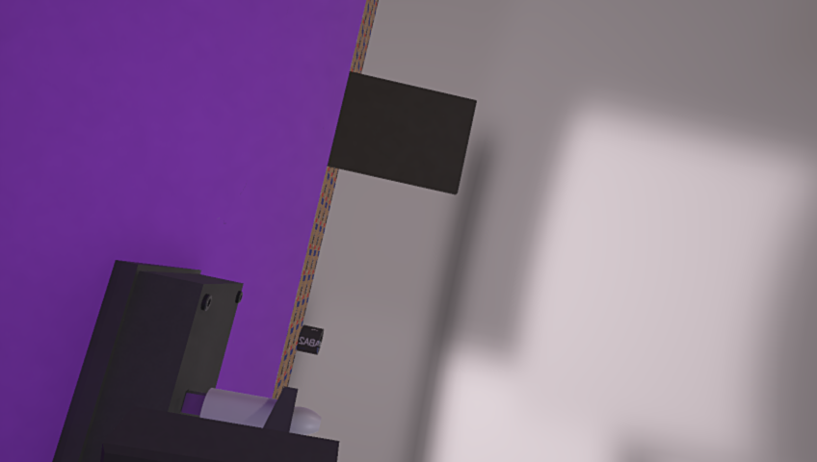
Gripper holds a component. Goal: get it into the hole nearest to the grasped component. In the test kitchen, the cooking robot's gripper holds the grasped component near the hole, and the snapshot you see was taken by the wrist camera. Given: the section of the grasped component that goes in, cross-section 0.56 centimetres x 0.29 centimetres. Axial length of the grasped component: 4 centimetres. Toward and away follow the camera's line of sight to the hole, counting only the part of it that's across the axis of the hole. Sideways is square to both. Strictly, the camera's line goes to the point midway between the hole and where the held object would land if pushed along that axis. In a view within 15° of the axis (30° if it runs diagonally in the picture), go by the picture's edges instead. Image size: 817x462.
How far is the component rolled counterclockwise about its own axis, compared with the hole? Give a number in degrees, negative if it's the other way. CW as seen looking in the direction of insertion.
0
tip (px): (185, 401)
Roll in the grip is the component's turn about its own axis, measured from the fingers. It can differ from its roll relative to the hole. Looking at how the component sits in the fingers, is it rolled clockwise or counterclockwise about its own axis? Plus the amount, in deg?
clockwise, 21 degrees
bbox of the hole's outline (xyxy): [180, 388, 189, 412]
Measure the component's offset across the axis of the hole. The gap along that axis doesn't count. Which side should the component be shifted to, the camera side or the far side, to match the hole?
The far side, 9.2 mm.
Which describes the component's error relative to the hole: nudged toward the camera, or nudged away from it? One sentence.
It's nudged toward the camera.
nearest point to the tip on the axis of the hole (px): (192, 401)
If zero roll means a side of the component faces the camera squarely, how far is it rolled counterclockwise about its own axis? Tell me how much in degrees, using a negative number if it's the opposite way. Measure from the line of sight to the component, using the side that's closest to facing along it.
17
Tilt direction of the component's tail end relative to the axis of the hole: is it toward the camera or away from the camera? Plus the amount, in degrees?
0 degrees
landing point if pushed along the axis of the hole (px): (177, 399)
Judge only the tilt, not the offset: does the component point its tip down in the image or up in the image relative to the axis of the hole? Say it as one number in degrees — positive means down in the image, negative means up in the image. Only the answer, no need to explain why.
0
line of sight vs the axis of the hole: 77 degrees
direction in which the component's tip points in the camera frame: [-0.97, -0.23, -0.13]
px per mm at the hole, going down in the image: 3.6
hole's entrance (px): (184, 400)
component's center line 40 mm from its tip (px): (319, 424)
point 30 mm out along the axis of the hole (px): (280, 416)
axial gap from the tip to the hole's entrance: 2.4 mm
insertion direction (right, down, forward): [-0.96, -0.23, -0.13]
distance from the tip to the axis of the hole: 9.2 mm
